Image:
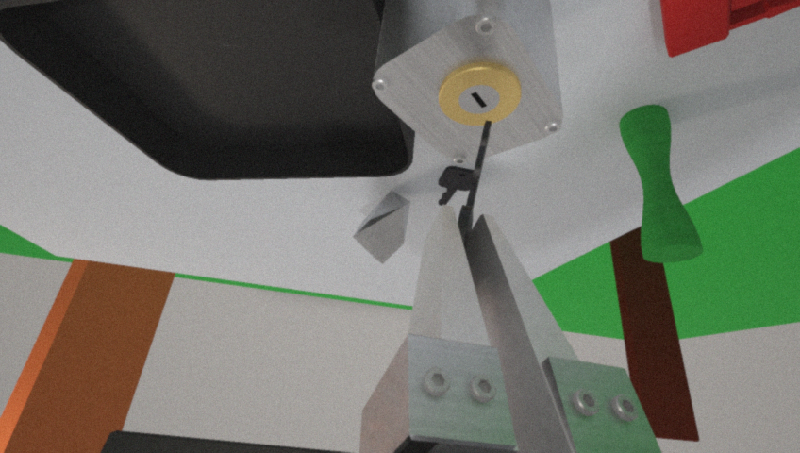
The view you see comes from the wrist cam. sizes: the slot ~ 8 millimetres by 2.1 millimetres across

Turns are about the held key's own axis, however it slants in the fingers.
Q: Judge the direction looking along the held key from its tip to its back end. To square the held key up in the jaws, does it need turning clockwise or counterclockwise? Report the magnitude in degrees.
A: counterclockwise, 24°
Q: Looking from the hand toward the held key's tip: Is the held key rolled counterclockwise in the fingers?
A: yes
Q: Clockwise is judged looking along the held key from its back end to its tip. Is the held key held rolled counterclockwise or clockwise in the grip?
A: counterclockwise
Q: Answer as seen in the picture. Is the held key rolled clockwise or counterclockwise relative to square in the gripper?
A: counterclockwise
